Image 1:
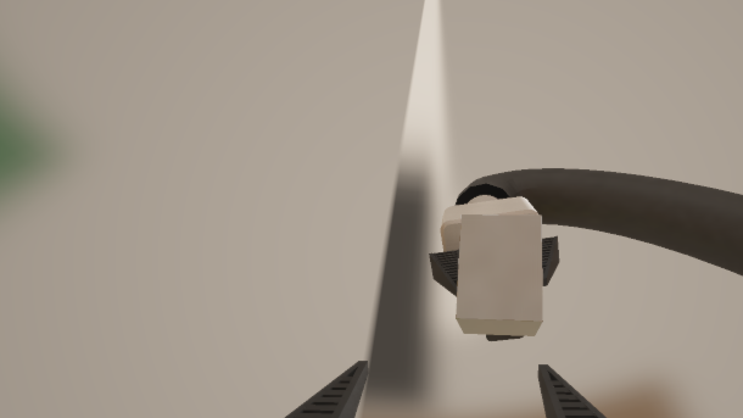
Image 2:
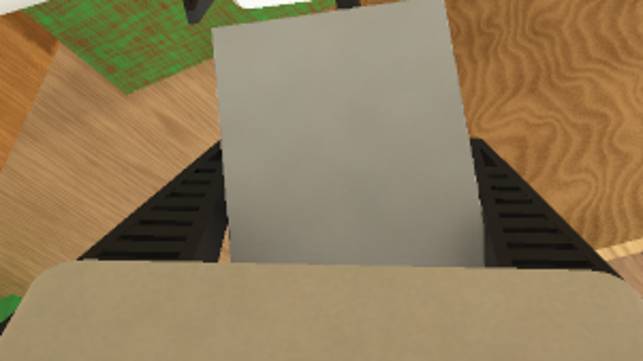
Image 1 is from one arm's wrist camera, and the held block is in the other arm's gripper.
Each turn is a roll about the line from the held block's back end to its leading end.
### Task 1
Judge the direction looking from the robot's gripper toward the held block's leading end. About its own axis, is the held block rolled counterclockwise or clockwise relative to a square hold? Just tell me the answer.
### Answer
counterclockwise
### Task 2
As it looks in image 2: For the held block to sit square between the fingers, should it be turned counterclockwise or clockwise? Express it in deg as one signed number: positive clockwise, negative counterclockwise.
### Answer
9
